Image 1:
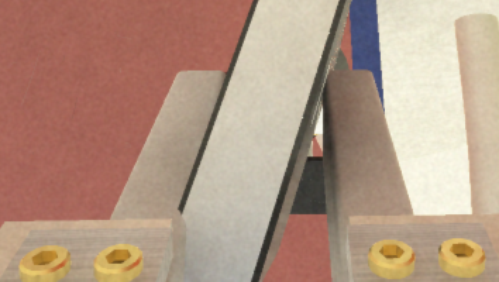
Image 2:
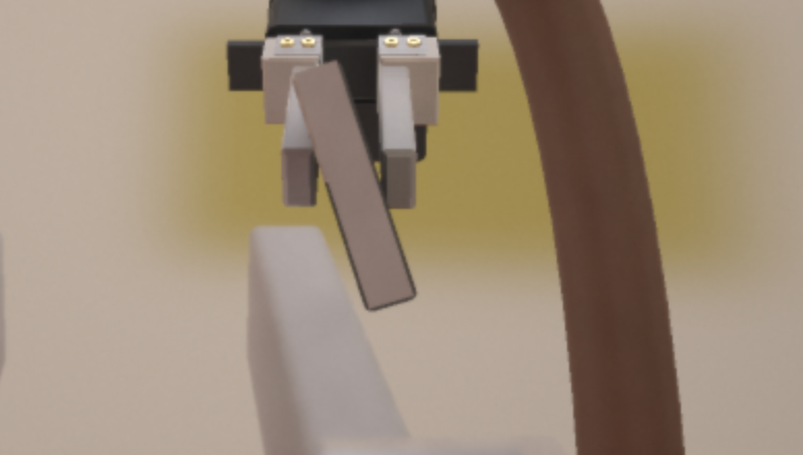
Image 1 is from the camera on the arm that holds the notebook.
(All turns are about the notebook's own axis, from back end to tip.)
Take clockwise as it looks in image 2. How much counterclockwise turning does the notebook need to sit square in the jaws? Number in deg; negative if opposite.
-18

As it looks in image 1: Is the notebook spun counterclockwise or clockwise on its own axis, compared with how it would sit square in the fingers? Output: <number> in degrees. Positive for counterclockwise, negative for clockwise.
-18

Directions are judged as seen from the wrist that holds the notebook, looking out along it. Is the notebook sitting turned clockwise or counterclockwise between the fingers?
Clockwise

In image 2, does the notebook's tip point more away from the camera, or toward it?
Toward
